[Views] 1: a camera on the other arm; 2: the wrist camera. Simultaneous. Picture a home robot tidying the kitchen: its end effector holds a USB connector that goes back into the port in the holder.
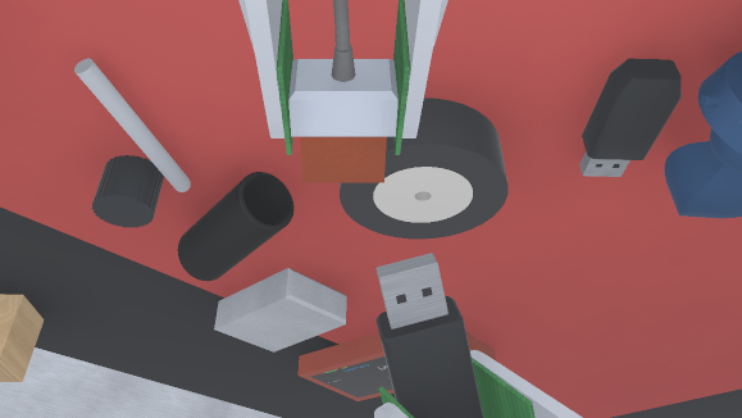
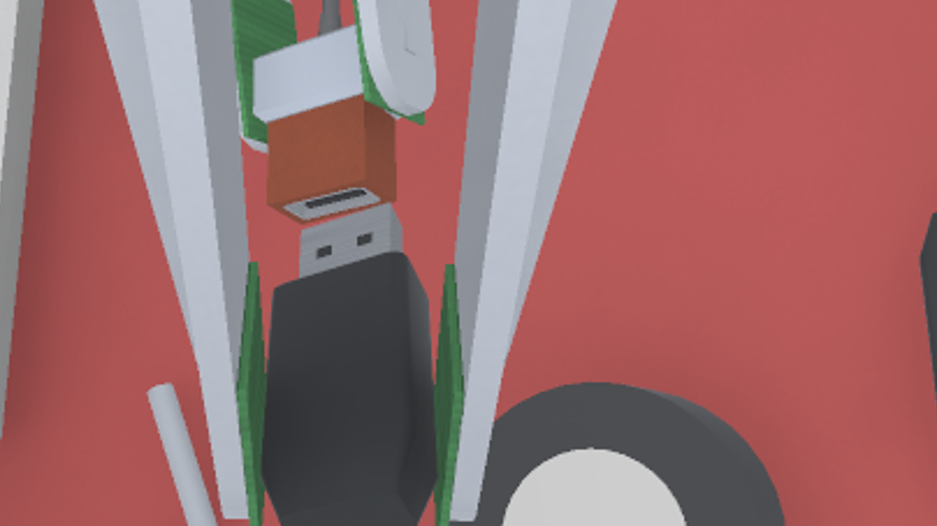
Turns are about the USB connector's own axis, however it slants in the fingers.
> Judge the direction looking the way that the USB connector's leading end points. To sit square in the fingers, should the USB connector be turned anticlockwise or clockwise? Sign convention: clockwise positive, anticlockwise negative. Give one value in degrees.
+23
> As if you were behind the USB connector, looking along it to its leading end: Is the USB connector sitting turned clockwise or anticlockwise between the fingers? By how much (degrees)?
23° anticlockwise
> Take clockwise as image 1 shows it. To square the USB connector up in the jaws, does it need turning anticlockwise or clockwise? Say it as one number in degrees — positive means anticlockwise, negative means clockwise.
+23
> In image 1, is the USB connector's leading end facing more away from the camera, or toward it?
toward
